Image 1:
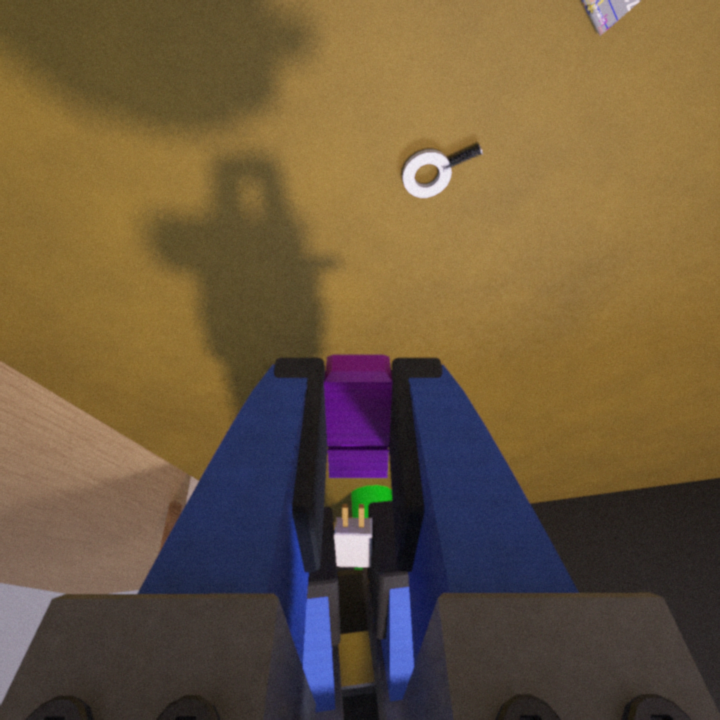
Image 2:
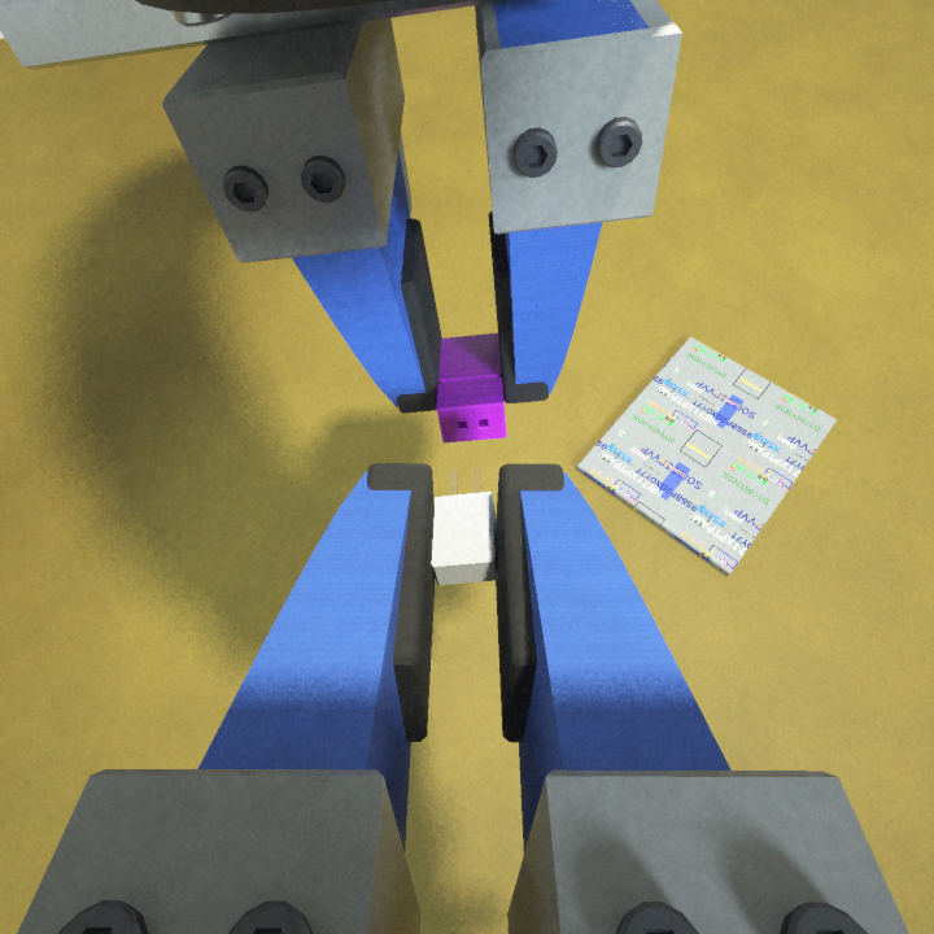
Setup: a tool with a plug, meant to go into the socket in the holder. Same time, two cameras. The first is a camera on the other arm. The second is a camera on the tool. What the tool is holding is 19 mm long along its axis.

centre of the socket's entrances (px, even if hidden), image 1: (358, 464)
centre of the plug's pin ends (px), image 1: (353, 506)
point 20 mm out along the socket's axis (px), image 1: (358, 528)
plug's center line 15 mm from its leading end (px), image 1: (353, 548)
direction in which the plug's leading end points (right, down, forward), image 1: [0.00, -0.84, -0.54]
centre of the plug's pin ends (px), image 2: (465, 471)
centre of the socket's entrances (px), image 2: (472, 424)
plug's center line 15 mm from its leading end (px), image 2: (465, 551)
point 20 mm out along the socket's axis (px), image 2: (473, 514)
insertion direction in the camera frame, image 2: [0.00, -0.67, 0.74]
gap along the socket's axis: 11.8 mm
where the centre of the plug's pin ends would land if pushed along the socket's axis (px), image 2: (466, 423)
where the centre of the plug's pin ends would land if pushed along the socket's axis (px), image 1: (352, 466)
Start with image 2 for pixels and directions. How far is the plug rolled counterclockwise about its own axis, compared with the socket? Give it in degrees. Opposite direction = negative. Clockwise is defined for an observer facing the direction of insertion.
2
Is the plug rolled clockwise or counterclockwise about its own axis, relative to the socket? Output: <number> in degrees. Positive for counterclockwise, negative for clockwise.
2
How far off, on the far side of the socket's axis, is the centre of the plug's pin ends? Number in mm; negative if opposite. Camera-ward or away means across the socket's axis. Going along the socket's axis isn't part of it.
-0.4
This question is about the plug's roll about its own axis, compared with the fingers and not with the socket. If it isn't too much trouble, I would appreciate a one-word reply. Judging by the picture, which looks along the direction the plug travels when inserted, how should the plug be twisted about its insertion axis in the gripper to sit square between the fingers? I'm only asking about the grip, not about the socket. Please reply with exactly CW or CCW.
CW
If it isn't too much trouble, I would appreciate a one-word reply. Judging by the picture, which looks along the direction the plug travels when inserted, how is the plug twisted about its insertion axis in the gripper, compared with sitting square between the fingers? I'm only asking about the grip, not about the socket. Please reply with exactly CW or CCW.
CCW
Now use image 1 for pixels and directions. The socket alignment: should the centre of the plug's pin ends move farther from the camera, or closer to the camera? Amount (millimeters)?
farther, 0.5 mm
